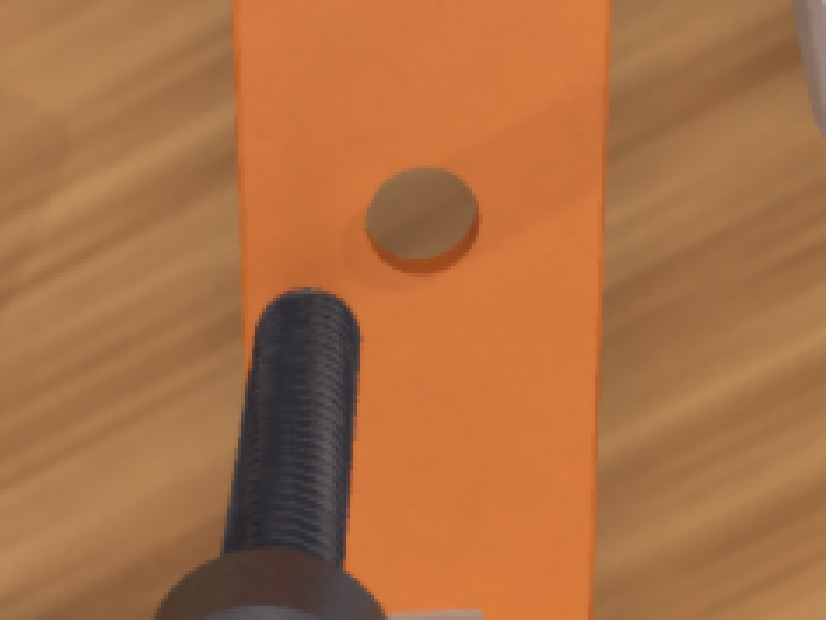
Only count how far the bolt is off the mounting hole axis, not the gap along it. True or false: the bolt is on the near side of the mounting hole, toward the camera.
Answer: False

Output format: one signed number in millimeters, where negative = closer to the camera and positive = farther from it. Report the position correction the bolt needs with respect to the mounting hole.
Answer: -4

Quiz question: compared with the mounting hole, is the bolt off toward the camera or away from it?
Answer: Away from it

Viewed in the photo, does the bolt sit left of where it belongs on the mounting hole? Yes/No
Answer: Yes

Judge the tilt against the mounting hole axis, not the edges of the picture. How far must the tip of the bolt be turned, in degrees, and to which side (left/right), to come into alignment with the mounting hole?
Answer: 6 degrees, left

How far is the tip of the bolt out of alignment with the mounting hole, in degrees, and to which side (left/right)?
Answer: 6 degrees, right

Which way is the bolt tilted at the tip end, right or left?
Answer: Right
